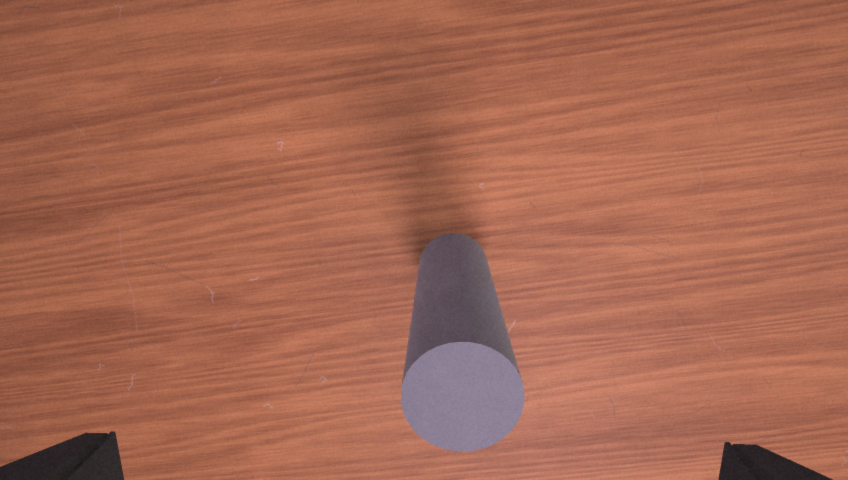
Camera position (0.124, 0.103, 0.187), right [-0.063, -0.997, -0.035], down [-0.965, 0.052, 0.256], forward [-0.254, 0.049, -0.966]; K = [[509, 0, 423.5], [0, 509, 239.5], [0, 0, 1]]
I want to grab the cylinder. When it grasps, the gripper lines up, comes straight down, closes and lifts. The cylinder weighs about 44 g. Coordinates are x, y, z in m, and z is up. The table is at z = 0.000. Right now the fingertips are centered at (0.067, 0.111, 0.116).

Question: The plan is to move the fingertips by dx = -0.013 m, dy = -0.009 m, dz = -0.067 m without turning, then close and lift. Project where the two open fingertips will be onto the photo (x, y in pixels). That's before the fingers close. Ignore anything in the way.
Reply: (296, 343) and (627, 347)

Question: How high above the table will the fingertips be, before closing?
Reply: 0.049 m

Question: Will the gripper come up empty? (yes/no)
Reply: no
